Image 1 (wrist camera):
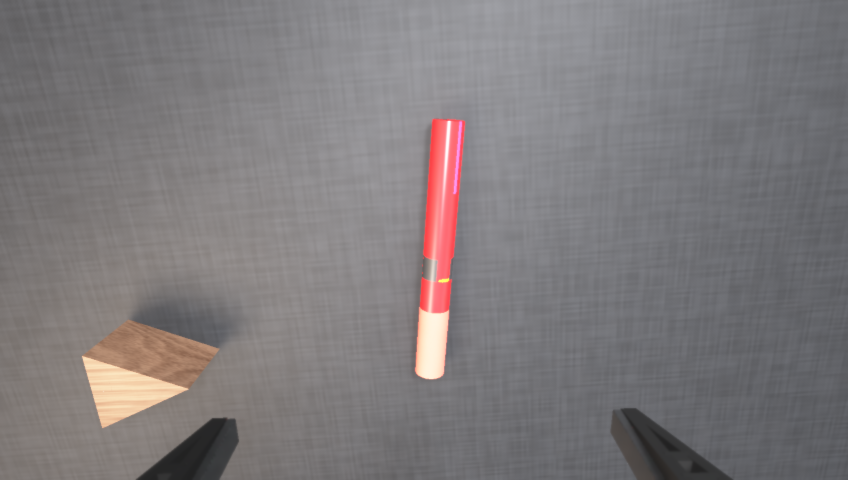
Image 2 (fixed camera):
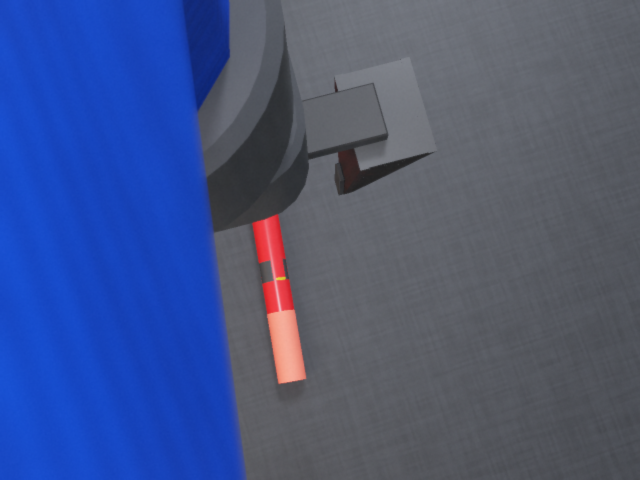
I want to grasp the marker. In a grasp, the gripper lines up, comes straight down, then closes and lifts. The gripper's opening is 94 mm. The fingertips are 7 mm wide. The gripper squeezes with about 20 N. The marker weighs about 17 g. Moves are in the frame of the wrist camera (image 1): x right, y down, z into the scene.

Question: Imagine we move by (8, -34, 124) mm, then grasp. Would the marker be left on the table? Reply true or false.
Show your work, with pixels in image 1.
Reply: Open fingertips: (348, 267) and (533, 263)
Their height above the table: 20 mm
Way in: clear.
Between the pads: nothing. They close 4 mm short of it.
Answer: true

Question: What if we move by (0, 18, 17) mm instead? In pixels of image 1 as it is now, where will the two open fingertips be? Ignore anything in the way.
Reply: (260, 467) and (588, 459)

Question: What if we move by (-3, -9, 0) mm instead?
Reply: (227, 393) and (600, 384)

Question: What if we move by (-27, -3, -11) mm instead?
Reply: (101, 434) and (513, 424)
